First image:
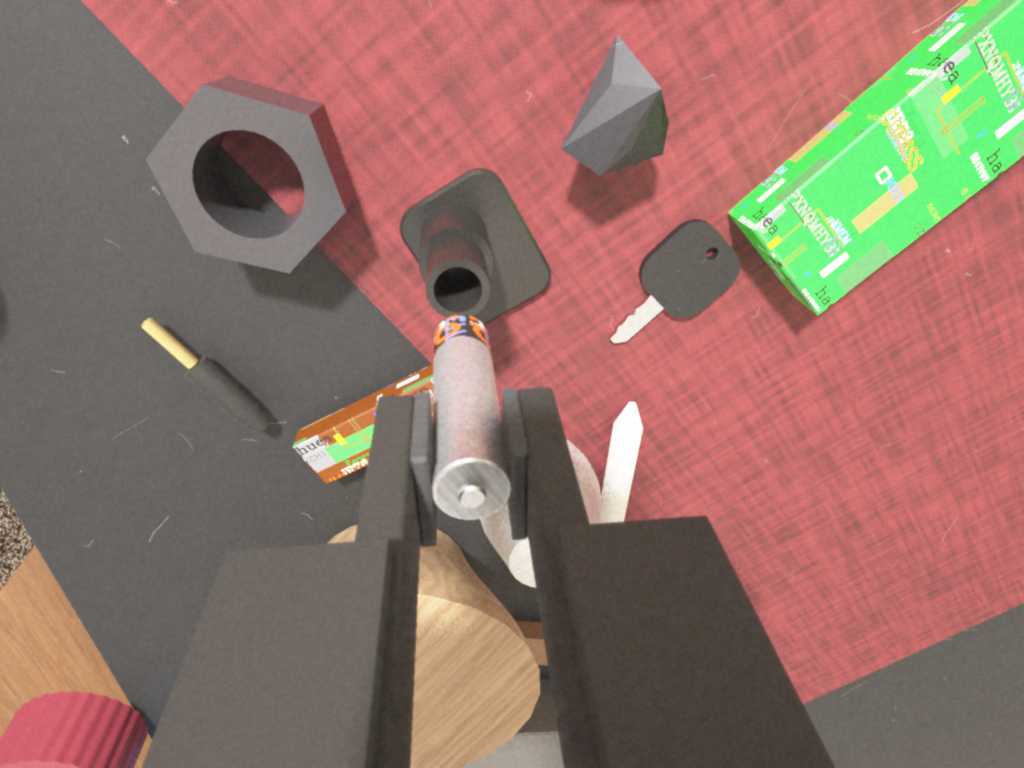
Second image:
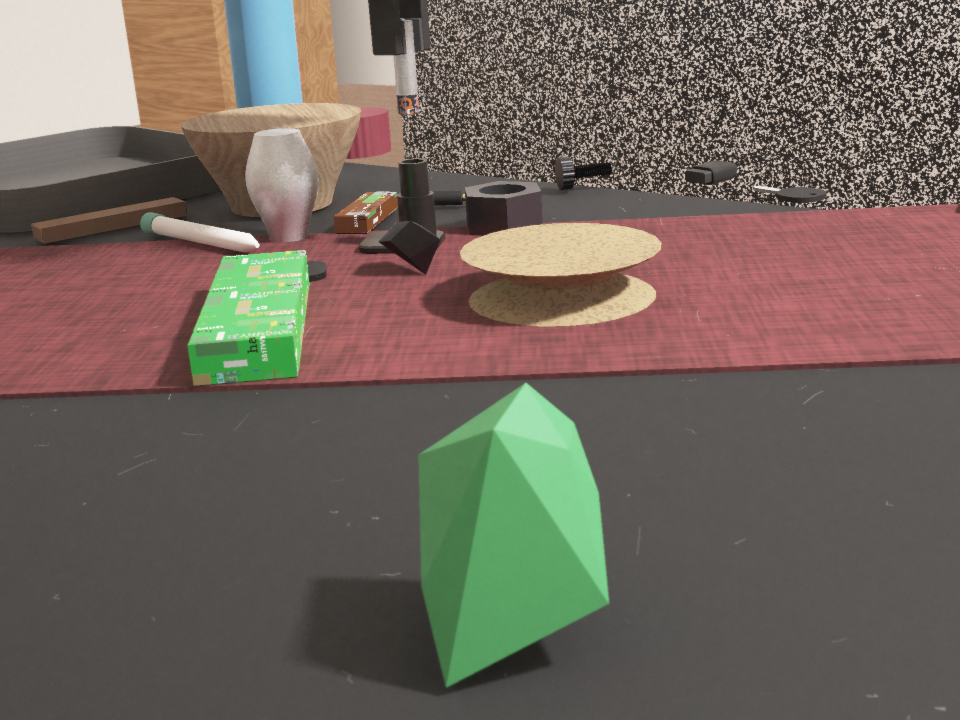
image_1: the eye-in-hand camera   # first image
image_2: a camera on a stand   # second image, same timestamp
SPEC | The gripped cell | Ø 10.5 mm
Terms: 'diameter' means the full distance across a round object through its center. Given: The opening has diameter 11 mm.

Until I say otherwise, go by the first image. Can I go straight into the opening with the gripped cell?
Yes. It's lined up and straight, so guide it straight in.
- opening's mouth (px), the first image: (457, 290)
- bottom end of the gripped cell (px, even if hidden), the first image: (461, 338)
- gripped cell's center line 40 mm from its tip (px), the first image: (470, 472)
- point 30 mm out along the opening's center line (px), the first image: (462, 353)
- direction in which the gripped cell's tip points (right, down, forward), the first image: [-0.10, -0.52, 0.85]
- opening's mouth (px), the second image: (412, 161)
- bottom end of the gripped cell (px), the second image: (408, 113)
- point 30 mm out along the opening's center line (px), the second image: (407, 100)
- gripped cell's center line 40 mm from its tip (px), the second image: (402, 29)
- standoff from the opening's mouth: 0.0238 m
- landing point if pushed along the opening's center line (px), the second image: (412, 161)
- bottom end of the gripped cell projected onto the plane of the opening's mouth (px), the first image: (457, 290)
